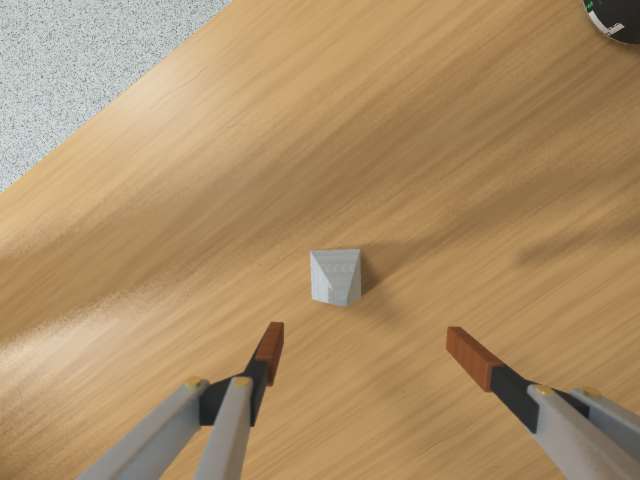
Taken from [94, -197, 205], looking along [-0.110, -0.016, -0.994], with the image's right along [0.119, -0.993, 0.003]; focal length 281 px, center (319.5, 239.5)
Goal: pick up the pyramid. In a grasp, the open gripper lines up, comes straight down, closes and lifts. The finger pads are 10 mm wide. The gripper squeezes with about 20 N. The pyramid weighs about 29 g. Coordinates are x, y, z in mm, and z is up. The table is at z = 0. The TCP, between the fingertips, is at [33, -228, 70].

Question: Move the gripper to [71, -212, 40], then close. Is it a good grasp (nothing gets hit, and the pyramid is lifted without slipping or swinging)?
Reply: No

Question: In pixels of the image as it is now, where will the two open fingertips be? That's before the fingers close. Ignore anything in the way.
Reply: [269, 247] and [408, 251]

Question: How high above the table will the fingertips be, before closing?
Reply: 40 mm
